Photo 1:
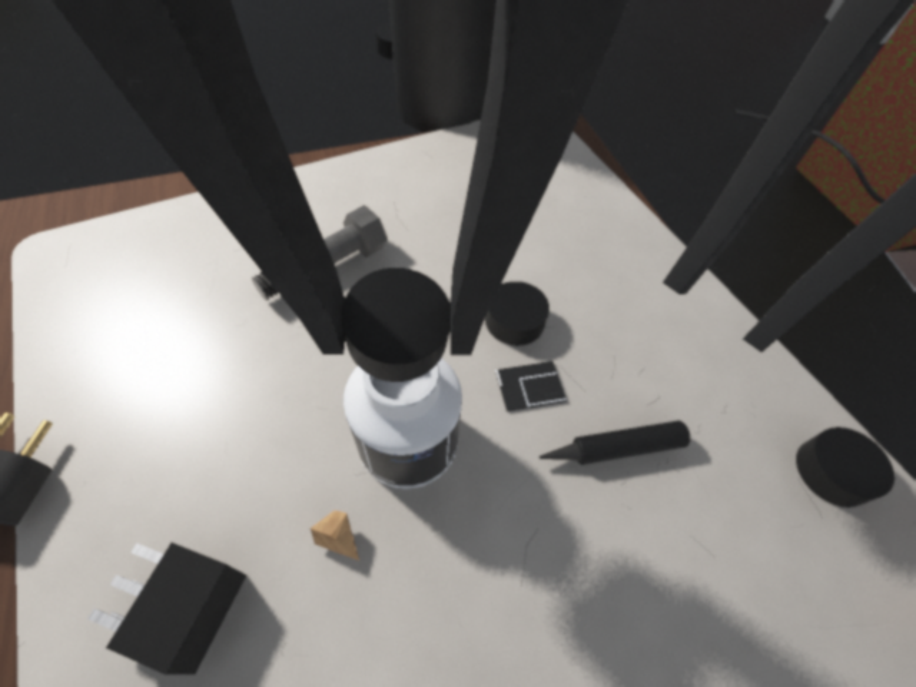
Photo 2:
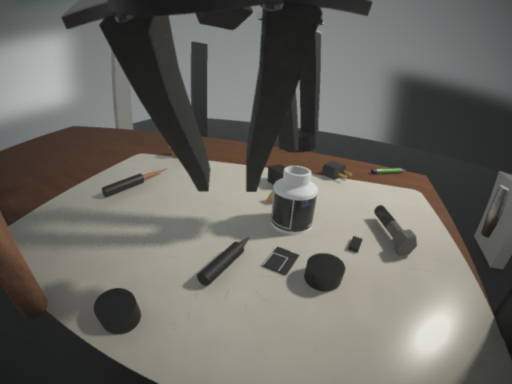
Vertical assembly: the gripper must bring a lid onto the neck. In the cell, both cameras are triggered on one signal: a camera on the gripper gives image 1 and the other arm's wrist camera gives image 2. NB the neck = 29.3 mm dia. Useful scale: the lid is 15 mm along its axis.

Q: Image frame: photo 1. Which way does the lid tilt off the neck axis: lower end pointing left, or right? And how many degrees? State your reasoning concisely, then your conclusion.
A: Lower end at (397, 335)
10 mm back along its center line: (397, 321)
If it were straight, that would be at (395, 317)
The difference has a component of 1.5 px right
At about 3.15 px/mm, that's 1.5 / 3.15 = 0.5 mm
Its top leans asin(0.5 / 10) = 3° that way, so its lower end points left
Final answer: 3° left
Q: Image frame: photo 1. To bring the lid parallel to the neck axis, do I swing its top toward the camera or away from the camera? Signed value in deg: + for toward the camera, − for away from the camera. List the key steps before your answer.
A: Lower end at (397, 335)
10 mm back along its center line: (397, 321)
If it were straight, that would be at (395, 317)
The difference has a component of 3.8 px toward the camera
At about 2.53 px/mm, that's 3.8 / 2.53 = 1.5 mm
Its top leans asin(1.5 / 10) = 9° that way, so its lower end points away from the camera
Final answer: -9
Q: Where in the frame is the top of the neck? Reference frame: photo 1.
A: (400, 371)
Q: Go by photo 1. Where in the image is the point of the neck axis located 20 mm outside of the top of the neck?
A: (397, 342)
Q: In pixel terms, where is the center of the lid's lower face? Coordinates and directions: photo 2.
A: (299, 148)
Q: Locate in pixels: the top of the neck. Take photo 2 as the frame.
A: (297, 170)
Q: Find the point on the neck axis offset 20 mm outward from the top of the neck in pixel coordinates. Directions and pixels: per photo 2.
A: (299, 152)
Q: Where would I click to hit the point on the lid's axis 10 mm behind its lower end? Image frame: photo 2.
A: (299, 138)
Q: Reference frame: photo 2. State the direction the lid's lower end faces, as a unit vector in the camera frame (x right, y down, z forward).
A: [0.12, 0.92, 0.38]
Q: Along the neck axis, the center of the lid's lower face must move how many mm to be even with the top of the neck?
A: 24.5 mm
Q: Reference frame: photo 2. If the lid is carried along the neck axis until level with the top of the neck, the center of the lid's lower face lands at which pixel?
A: (297, 170)
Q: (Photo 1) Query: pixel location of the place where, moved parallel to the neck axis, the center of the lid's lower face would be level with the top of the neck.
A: (400, 371)
